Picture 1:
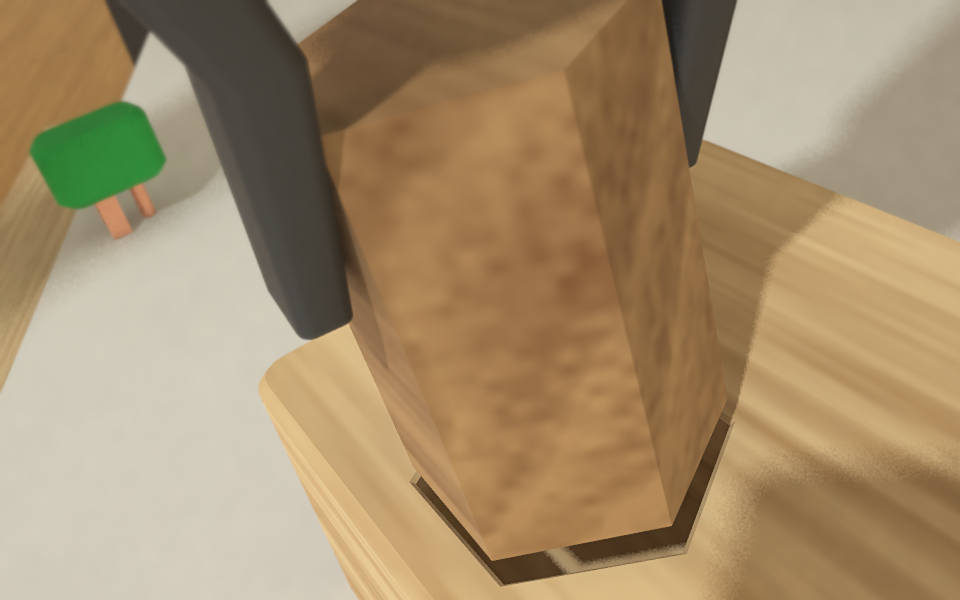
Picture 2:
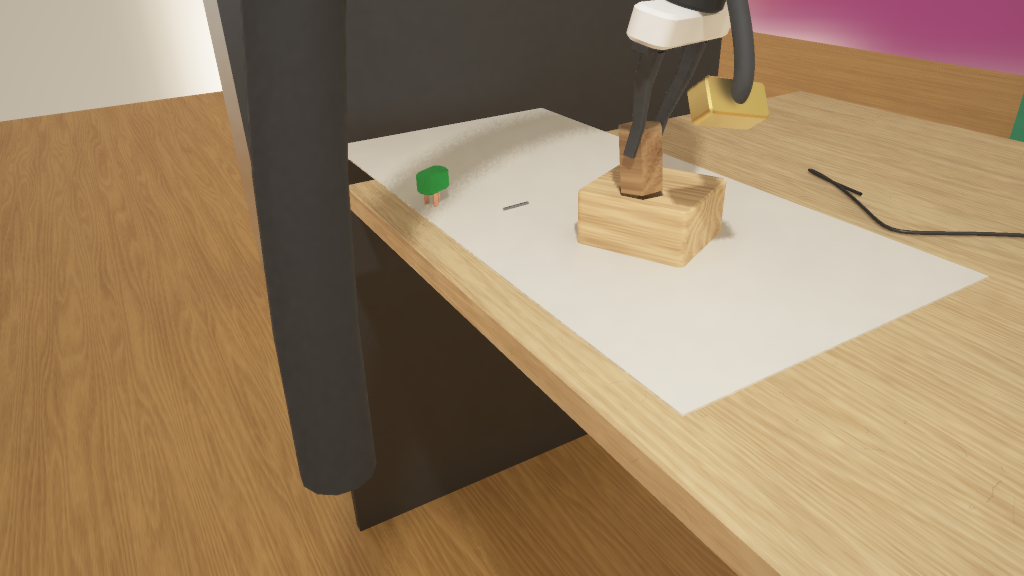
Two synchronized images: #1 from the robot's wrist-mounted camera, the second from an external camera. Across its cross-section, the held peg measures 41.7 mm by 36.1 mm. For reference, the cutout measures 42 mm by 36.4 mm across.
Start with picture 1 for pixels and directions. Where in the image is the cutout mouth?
(570, 451)
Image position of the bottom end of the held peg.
(566, 433)
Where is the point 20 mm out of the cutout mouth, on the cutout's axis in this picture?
(546, 336)
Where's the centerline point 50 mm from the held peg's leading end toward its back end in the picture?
(456, 77)
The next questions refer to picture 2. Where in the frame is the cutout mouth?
(640, 191)
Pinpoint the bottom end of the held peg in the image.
(641, 187)
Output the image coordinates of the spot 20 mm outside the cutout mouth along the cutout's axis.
(642, 169)
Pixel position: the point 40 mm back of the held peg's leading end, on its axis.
(640, 143)
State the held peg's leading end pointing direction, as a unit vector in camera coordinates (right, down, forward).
[0.11, 0.87, 0.47]
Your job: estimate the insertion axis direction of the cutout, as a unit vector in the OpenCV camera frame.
[0.03, 0.88, 0.48]
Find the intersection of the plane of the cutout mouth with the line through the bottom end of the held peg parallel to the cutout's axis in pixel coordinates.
(640, 191)
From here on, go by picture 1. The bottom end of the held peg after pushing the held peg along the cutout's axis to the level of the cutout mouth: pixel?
(569, 451)
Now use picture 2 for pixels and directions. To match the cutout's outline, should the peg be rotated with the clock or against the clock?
against
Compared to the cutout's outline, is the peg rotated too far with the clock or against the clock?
with
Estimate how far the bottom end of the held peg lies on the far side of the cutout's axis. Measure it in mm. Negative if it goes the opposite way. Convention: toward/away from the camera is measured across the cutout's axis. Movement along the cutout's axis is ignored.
0.0
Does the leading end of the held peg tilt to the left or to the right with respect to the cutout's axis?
Right
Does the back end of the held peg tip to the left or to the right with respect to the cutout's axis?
Left
